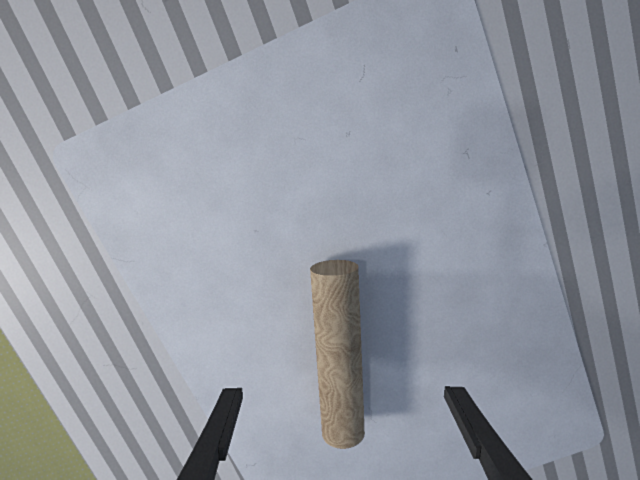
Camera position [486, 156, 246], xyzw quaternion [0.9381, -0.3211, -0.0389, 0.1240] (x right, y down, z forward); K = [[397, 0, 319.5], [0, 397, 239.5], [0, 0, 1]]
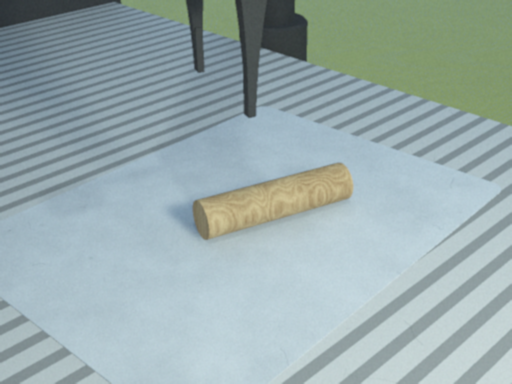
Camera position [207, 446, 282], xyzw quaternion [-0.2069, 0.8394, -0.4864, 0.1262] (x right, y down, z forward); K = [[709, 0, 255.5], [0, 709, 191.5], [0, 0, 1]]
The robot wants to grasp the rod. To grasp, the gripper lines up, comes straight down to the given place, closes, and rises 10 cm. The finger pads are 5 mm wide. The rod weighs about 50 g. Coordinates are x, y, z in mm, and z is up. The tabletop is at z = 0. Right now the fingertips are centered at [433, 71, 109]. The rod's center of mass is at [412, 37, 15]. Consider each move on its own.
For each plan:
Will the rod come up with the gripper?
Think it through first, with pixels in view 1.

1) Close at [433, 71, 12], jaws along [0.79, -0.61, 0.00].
Open fingertips: [270, 296] and [396, 295]
Their height above the table: 12 mm
Way in: clear.
The fingers overlap it by 18 mm from their tips.
Width at the pads: 29 mm
Once gripped, the pads press on it head-on.
Weight: about 50 g
Center of mass: [339, 354], 40 mm horizontally from the middle of where it's gripped
The pads can hold that.
Answer: Yes.

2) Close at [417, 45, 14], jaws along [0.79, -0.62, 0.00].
Open fingertips: [275, 340] and [398, 340]
Their height above the table: 14 mm
Way in: clear.
The fingers overlap it by 16 mm from their tips.
Width at the pads: 29 mm
Once gripped, the pads press on it head-on.
Weight: about 50 g
Center of mass: [339, 354], 10 mm horizontally from the middle of where it's gripped
The pads can hold that.
Answer: Yes.

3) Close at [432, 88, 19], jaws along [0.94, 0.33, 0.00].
Open fingertips: [282, 331] and [352, 227]
Their height above the table: 19 mm
Way in: clear.
The fingers overlap it by 10 mm from their tips.
They meet a corner or a slope.
That's too steep for friction to hold.
Answer: No.

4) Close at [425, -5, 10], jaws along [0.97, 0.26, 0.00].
Open fingertips: [354, 422] and [430, 340]
Their height above the table: 10 mm
Way in: a finger hits the rod at [348, 448].
Answer: No.

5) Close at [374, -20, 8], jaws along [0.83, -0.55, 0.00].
Open fingertips: [289, 437] and [400, 430]
Their height above the table: 8 mm
Way in: clear.
Between the pads: nothing. They close 5 mm to the side of it.
Answer: No.

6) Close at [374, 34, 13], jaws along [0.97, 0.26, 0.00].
Open fingertips: [262, 427] and [333, 345]
Their height above the table: 13 mm
Way in: a finger hits the rod at [339, 357].
Answer: No.

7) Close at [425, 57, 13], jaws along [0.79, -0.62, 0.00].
Open fingertips: [274, 320] and [399, 320]
Their height above the table: 13 mm
Way in: clear.
The fingers overlap it by 17 mm from their tips.
Width at the pads: 29 mm
Once gripped, the pads press on it head-on.
Weight: about 50 g
Center of mass: [339, 354], 24 mm horizontally from the middle of where it's gripped
The pads can hold that.
Answer: Yes.

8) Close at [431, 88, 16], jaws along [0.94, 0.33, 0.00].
Open fingertips: [280, 329] and [350, 226]
Their height above the table: 16 mm
Way in: clear.
The fingers overlap it by 13 mm from their tips.
They meet a corner or a slope.
That's too steep for friction to hold.
Answer: No.
